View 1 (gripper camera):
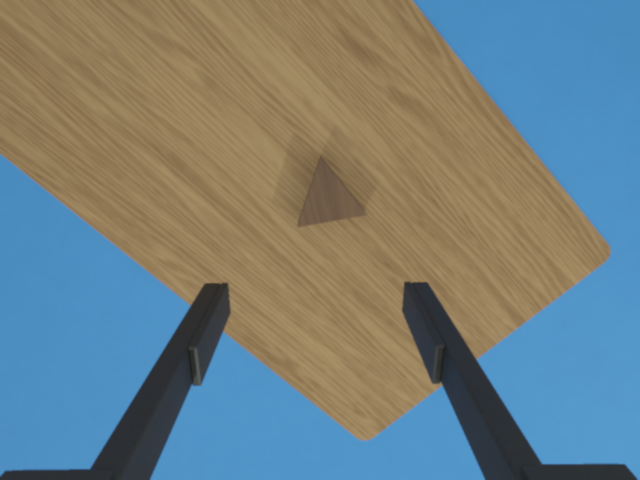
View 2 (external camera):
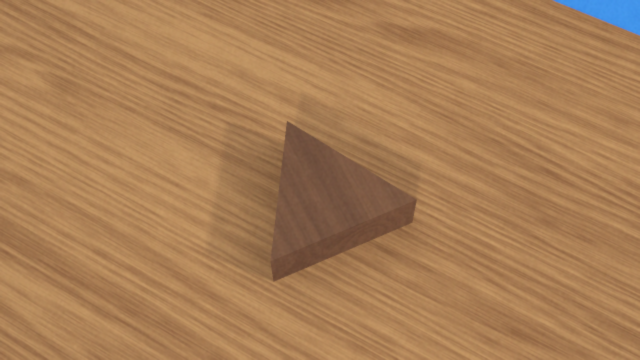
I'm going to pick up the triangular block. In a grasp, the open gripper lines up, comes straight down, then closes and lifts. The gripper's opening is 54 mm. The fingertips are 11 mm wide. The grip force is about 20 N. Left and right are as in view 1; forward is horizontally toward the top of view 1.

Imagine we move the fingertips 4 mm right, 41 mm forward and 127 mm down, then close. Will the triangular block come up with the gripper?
No.
